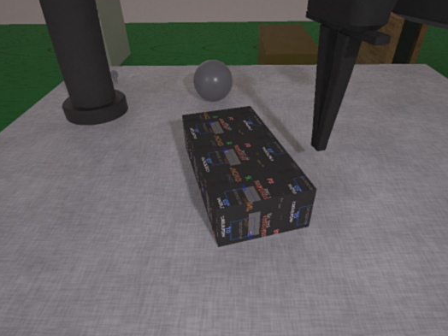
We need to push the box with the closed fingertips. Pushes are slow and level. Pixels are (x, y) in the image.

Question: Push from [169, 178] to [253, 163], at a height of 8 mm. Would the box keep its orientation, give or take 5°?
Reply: No.
